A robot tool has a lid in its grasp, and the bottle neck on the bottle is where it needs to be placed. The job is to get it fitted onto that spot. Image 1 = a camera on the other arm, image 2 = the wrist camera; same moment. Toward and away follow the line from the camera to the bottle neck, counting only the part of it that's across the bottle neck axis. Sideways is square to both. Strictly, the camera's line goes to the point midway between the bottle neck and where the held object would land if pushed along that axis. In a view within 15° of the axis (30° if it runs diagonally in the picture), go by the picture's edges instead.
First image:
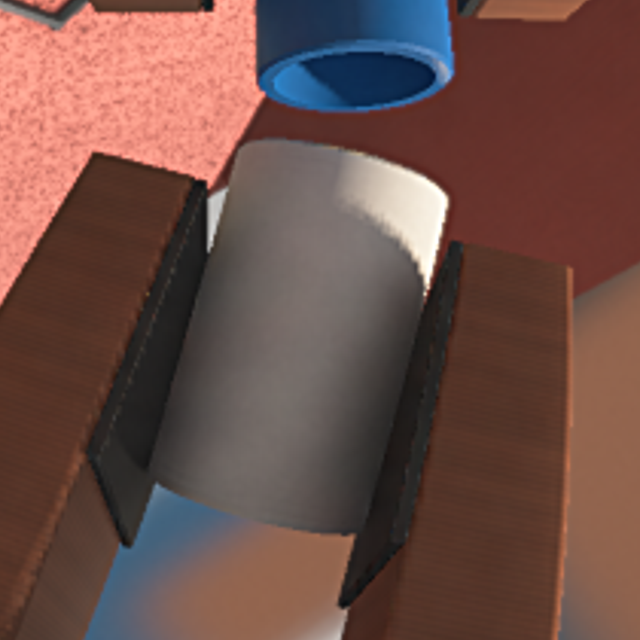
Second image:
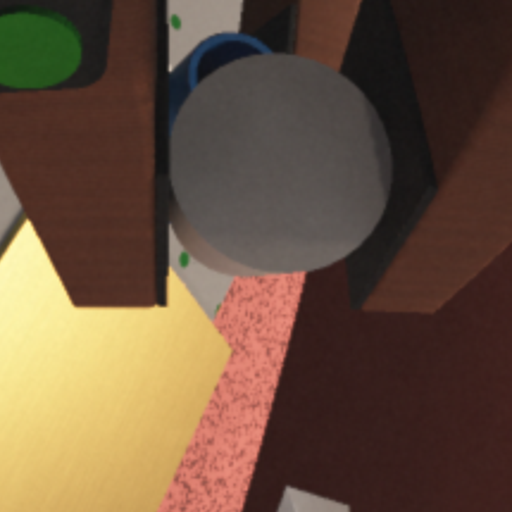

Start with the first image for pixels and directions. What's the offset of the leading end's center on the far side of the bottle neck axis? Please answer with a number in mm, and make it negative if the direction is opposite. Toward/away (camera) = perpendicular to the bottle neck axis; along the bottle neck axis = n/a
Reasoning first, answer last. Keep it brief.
The first image: leading end at (342, 175), bottle neck at (354, 82)
The second image: leading end at (242, 201), bottle neck at (237, 80)
Let g be the gap along the axis, d the offset away from the first image's camera, and s the offset to the right in the first image
s ≈ -1.1 mm
In the first image it looks 7.0 mm out along the axis: 0.94 g + 0.34 d = 7.0
In the second image it looks 10.8 mm across the axis (down is positive): 0.79 d + 0.61 s = 10.8
Solving: g = 2.2 mm, d = 14.5 mm
=> +14.5

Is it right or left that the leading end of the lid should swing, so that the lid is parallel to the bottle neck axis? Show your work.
Leading end at (342, 175)
20 mm back along its center line: (274, 435)
If it were straight, that would be at (348, 444)
The difference has a component of 74.6 px left
At about 13.77 px/mm, that's 74.6 / 13.77 = 5.4 mm
Its rear end leans asin(5.4 / 20) = 16° that way, so its leading end points right
=> Left
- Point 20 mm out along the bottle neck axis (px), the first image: (365, 420)
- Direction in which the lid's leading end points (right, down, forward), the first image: [0.27, -0.94, 0.22]
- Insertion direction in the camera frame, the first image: [0.00, -0.96, 0.26]
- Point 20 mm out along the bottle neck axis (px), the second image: (323, 20)
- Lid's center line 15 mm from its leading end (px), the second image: (263, 181)
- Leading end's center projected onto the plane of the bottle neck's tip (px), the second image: (235, 204)
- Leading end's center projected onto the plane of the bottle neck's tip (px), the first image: (341, 146)
